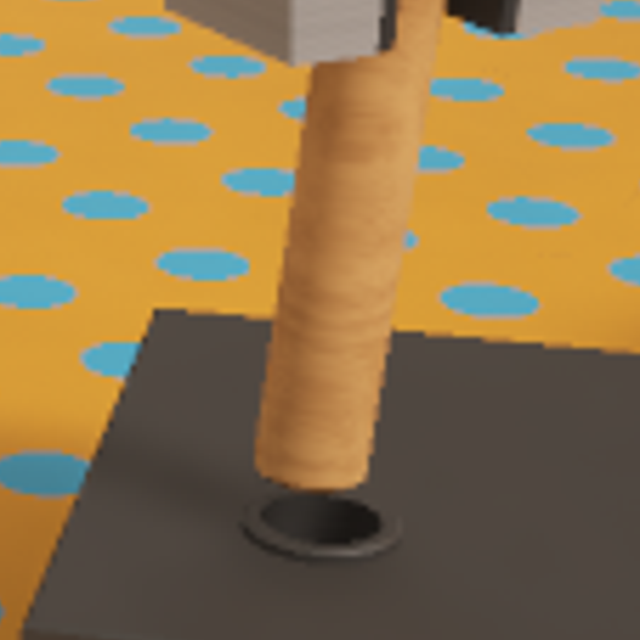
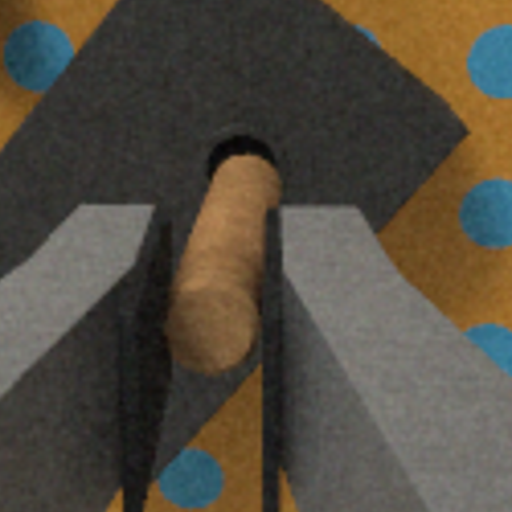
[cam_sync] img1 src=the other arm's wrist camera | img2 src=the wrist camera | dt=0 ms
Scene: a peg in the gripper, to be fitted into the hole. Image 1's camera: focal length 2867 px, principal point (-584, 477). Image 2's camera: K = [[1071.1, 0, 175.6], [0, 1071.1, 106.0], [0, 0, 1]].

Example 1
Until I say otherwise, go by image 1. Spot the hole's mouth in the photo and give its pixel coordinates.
(321, 518)

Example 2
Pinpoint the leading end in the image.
(308, 473)

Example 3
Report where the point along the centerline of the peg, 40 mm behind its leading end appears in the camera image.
(370, 78)

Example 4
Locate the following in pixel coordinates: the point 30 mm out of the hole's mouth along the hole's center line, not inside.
(351, 229)

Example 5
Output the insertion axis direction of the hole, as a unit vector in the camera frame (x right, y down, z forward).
[0.04, 0.91, 0.42]

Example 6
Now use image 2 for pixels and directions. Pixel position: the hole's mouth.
(241, 169)

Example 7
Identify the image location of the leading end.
(246, 186)

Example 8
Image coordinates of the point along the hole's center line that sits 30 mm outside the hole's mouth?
(234, 228)

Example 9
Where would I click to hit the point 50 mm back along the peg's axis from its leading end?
(216, 299)

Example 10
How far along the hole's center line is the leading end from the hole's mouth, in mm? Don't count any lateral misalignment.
4.4 mm

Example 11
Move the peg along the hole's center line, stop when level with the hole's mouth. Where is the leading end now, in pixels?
(247, 178)

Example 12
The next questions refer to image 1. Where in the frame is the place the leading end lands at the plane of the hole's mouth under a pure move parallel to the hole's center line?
(304, 514)

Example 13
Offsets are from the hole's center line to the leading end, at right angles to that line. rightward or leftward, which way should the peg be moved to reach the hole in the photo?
rightward

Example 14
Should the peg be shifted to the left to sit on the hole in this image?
No

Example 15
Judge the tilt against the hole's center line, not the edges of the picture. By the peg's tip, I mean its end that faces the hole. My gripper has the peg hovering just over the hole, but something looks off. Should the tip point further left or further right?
Further right.

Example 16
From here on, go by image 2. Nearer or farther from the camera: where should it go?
nearer

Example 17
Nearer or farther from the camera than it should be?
farther
